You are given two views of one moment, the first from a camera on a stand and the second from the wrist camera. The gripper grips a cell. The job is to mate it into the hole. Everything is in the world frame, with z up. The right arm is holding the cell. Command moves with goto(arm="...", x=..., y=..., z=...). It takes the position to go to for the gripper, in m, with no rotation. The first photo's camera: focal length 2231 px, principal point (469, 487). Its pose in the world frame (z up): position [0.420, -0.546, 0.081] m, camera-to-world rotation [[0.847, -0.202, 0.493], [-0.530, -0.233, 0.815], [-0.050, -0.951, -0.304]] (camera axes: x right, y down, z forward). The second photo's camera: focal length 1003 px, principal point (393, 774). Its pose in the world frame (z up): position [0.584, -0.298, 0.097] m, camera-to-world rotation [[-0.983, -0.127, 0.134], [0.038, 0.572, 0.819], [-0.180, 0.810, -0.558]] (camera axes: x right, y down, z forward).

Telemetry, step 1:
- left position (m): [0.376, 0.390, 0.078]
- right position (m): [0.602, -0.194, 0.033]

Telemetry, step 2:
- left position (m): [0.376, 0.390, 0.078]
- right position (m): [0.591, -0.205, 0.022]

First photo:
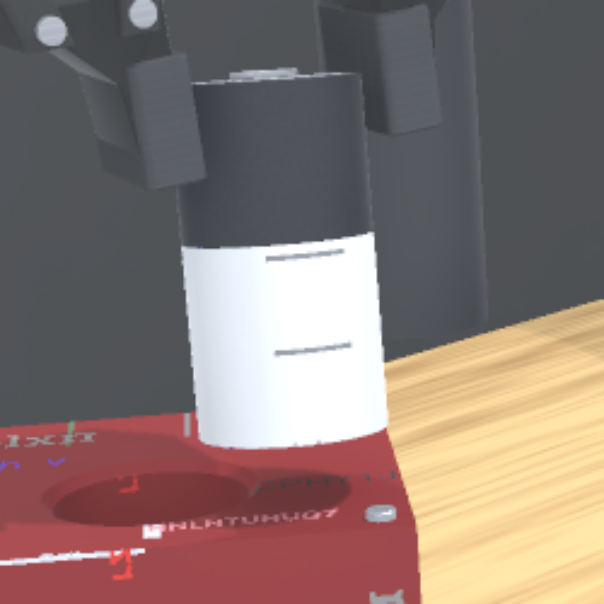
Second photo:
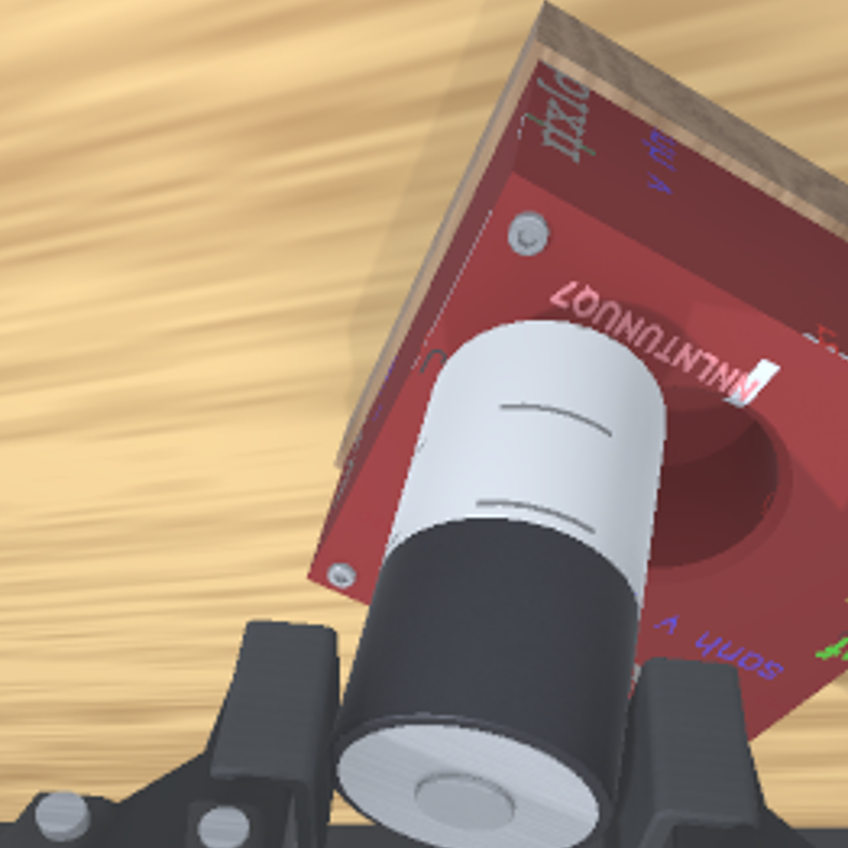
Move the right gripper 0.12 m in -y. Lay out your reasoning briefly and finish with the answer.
Now at [0.591, -0.205, 0.022]
Move by [0.000, -0.120, 0.000]
x: 0.591 + 0.000 = 0.591
y: -0.205 - 0.120 = -0.325
z: 0.022 + 0.000 = 0.022
Answer: goto(arm="right", x=0.591, y=-0.325, z=0.022)

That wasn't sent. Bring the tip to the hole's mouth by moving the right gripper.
goto(arm="right", x=0.572, y=-0.185, z=0.010)
